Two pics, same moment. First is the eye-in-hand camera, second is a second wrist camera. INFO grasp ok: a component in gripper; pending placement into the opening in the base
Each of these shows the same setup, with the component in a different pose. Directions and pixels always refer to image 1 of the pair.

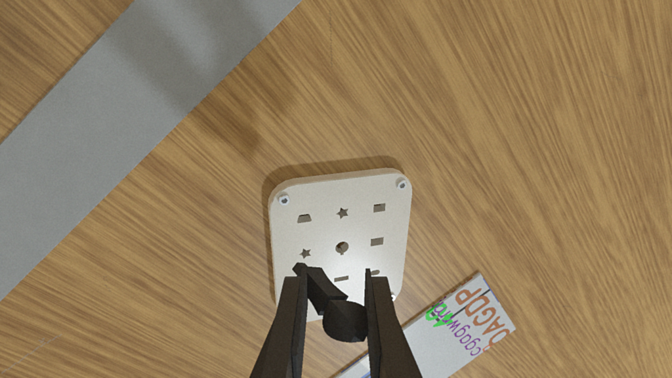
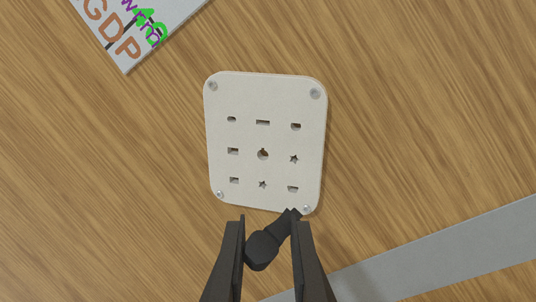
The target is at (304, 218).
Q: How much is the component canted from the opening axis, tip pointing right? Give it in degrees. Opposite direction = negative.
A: -17
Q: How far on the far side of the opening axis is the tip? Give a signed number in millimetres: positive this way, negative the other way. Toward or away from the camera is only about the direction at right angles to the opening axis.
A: 1.7

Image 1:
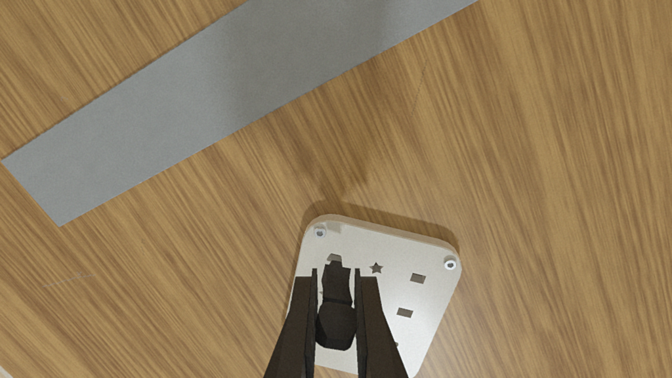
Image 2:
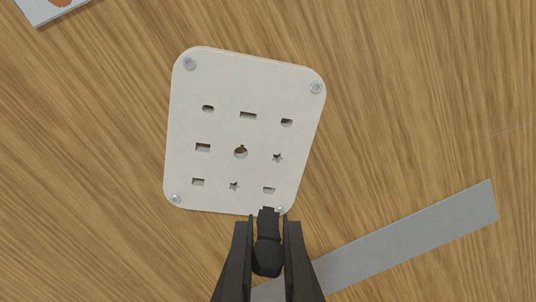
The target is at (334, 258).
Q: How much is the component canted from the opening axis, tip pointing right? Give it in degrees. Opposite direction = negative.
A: -6
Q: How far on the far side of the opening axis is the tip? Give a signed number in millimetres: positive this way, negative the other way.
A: -3.6

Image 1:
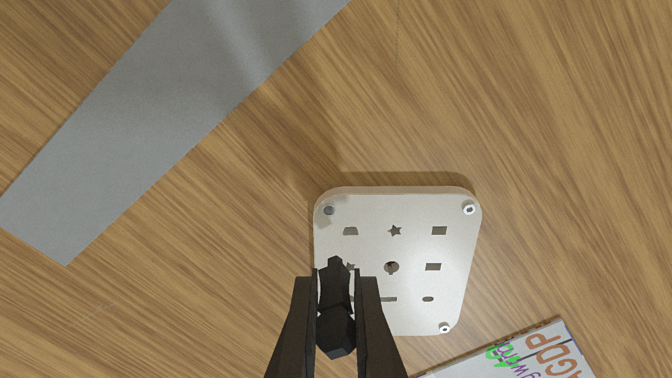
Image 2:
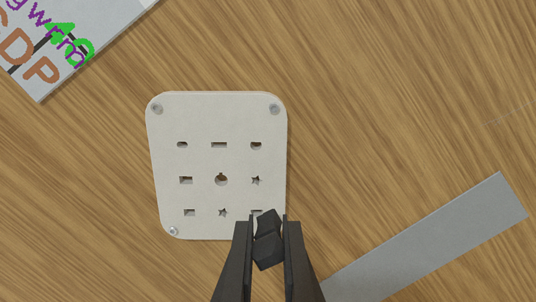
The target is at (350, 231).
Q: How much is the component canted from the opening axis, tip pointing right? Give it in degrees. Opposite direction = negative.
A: -1
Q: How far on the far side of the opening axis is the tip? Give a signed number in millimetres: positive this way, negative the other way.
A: 5.0
